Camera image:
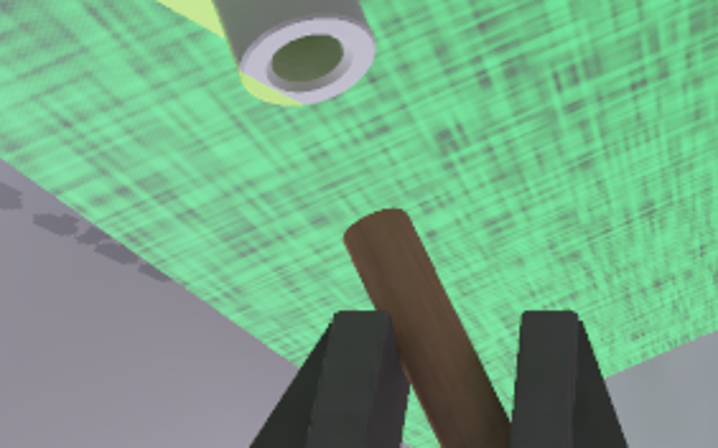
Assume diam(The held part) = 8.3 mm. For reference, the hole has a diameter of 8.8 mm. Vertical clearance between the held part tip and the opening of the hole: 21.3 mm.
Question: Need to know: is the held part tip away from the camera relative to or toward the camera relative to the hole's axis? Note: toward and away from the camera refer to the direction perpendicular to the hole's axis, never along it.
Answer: away
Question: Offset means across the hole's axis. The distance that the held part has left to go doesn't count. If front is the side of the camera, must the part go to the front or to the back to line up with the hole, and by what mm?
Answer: To the front, 3 mm.
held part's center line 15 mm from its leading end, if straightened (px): (419, 340)
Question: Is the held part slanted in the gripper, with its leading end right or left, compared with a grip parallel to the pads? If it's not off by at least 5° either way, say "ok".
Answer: left
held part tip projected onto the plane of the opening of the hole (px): (318, 80)
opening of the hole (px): (310, 64)
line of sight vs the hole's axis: 55°
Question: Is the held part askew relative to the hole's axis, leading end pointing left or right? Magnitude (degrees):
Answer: 4° left
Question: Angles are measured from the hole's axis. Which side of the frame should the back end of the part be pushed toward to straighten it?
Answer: Left
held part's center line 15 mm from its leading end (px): (428, 337)
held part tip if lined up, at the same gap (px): (369, 216)
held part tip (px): (376, 229)
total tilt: 4°
